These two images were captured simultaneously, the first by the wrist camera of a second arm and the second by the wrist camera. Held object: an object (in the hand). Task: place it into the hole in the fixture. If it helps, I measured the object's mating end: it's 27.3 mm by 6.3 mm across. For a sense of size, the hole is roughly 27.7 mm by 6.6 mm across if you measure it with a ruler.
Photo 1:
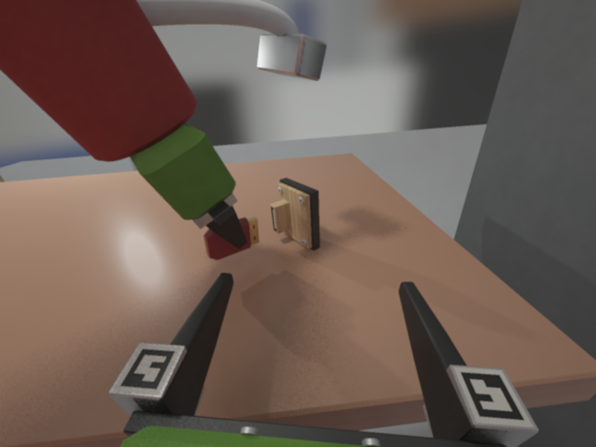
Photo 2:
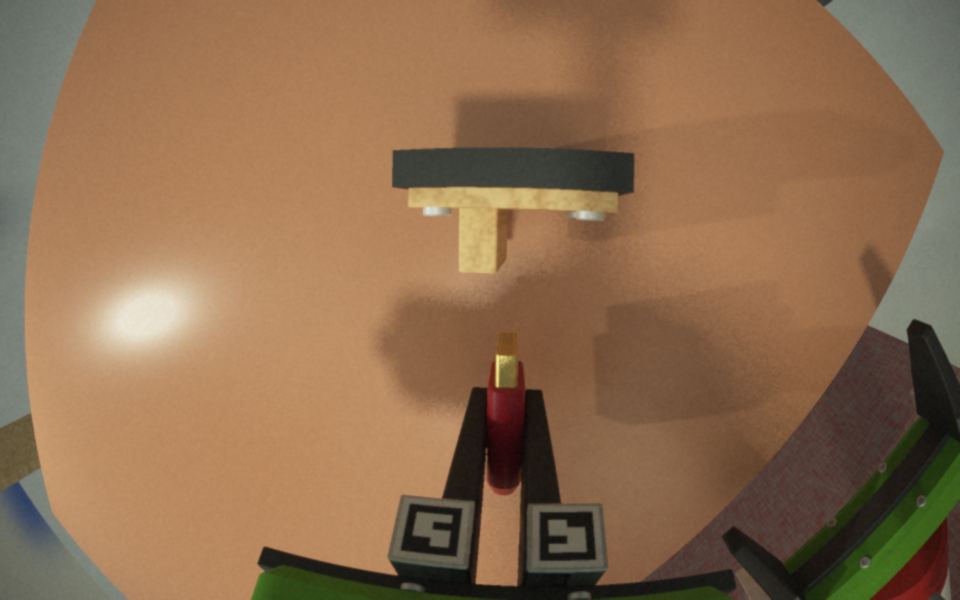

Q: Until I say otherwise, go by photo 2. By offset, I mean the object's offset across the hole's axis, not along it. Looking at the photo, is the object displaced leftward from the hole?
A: No
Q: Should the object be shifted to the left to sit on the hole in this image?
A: Yes
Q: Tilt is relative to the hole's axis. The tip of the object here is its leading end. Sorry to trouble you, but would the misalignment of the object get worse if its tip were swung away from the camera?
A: Yes
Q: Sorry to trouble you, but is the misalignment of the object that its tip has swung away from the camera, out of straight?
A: Yes
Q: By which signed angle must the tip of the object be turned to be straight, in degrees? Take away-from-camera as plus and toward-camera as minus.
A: -3°
